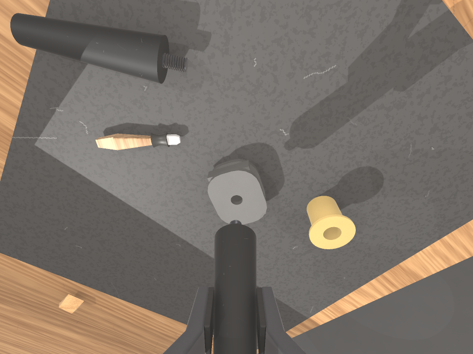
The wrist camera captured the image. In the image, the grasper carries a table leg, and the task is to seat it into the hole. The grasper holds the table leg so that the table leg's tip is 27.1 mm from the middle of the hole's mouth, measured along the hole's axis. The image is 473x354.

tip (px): (235, 224)
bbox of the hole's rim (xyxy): [230, 195, 242, 204]
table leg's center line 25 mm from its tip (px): (235, 255)
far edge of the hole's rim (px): (236, 204)
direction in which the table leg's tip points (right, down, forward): [0.00, -0.54, 0.84]
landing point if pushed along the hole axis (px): (236, 198)

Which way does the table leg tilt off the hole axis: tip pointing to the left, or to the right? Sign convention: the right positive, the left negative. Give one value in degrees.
-1

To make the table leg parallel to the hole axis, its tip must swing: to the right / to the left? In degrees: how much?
right, 1 degree
